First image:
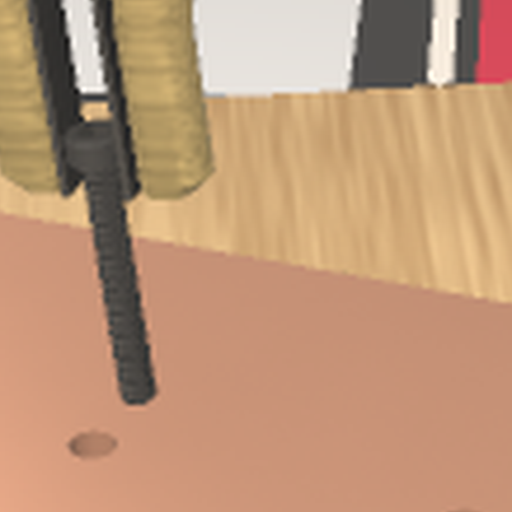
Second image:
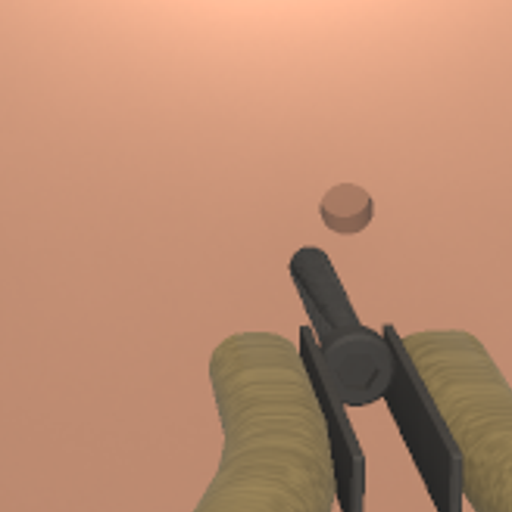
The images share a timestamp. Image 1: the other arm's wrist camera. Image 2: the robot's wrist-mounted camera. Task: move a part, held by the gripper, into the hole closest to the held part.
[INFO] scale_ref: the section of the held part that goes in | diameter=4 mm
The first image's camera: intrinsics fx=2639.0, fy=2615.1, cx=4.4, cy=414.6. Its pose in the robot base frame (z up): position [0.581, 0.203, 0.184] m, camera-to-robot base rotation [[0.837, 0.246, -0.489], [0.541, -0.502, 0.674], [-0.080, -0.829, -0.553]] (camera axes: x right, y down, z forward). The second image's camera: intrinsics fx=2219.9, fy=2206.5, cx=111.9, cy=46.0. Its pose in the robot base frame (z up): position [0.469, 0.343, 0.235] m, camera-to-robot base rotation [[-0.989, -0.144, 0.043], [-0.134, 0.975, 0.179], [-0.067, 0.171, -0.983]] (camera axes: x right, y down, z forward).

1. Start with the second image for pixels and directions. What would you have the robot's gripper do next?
Tilt the part's tail end 6.0° left, pivoting on its tip. Move the part 3.6 mm right and 4.6 mm up in the image. Then slide it straight in.
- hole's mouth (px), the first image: (92,445)
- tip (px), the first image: (139,396)
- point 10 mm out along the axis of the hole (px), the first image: (86,365)
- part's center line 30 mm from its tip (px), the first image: (95,142)
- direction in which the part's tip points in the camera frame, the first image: [0.17, 0.85, 0.50]
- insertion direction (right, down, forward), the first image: [0.08, 0.83, 0.55]
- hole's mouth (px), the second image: (346,208)
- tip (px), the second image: (309,265)
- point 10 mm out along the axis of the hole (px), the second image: (350,235)
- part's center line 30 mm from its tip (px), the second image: (355,366)
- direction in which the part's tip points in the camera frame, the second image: [-0.04, -0.18, 0.98]
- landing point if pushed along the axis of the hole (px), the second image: (308,254)
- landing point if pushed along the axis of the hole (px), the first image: (141,427)
